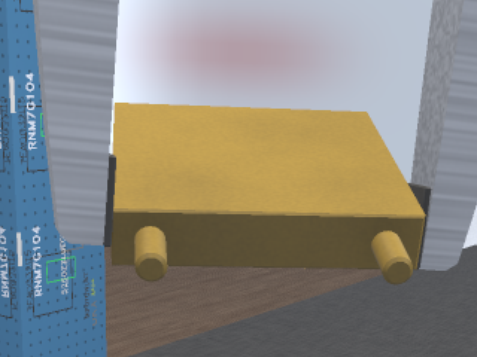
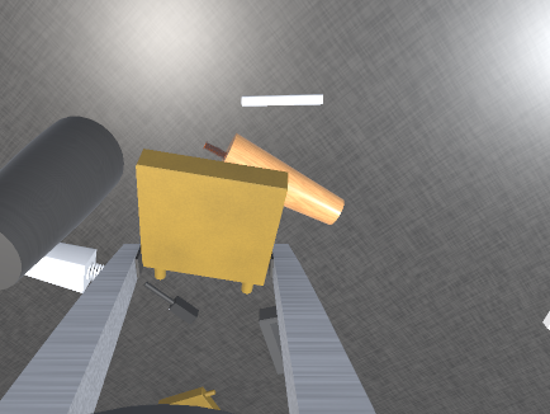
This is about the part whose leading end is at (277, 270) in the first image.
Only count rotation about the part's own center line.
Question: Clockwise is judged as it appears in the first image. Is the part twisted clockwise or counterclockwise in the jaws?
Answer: counterclockwise
